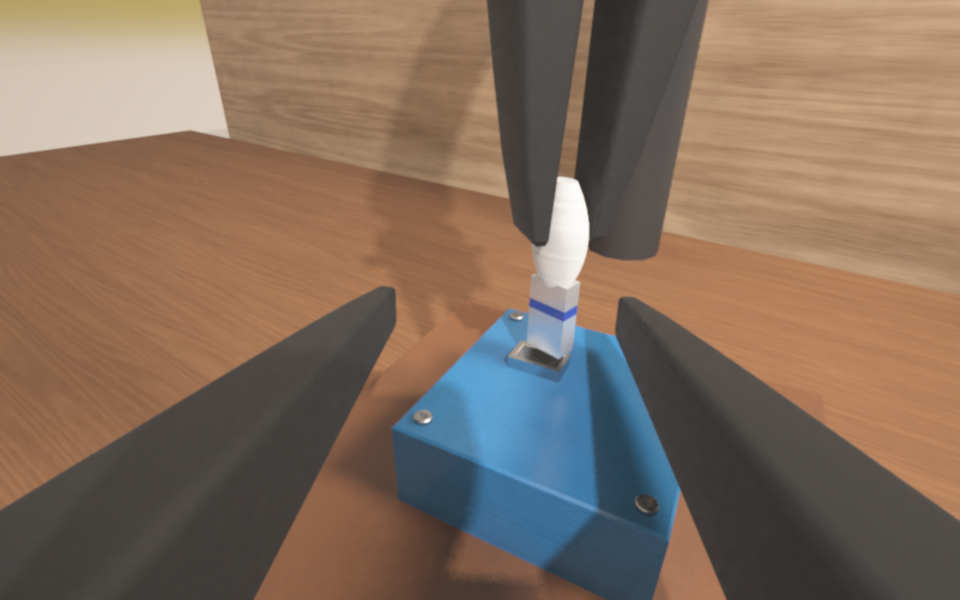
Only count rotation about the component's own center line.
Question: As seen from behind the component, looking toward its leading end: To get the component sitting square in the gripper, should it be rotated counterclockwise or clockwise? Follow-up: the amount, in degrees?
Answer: clockwise, 27°
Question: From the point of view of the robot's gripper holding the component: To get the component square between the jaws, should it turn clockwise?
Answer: yes
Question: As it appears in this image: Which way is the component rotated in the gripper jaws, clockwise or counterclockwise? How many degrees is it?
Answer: counterclockwise, 27°
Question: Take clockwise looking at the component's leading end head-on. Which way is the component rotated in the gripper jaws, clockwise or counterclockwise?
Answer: clockwise
